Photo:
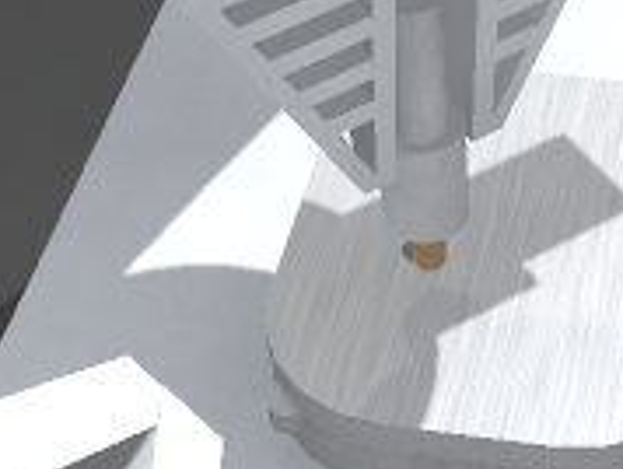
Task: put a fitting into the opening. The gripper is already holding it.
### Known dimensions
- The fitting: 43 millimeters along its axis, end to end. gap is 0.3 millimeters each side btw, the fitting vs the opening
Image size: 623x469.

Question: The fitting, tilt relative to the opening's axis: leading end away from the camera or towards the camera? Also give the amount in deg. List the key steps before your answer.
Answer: If it were straight, the fitting would be seen about 43° from end-on
It's seen about 43° from end-on
Its tail end leans 43 - 43 = 0°
So: 0°
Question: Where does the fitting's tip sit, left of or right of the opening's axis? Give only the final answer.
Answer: Right
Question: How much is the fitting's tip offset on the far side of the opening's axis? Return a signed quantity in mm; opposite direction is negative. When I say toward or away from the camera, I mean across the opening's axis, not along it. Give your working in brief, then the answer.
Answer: Leading end at (430, 259), opening at (420, 249)
Gap along the axis ≈ 5.1 mm
Pushed straight in, it lands at (432, 286)
Its miss has a component of 37.7 px towards the camera
Scale that way ≈ 5.67 px/mm
Offset = 37.7 / 5.67 = 6.6 mm
So: -6.6
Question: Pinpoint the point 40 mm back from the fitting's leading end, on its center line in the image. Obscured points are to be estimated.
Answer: (411, 15)
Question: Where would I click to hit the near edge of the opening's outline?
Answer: (421, 263)
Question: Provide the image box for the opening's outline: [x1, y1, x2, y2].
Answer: [402, 236, 438, 263]
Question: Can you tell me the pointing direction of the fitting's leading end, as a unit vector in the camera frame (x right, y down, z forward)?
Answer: [0.02, 0.72, 0.69]
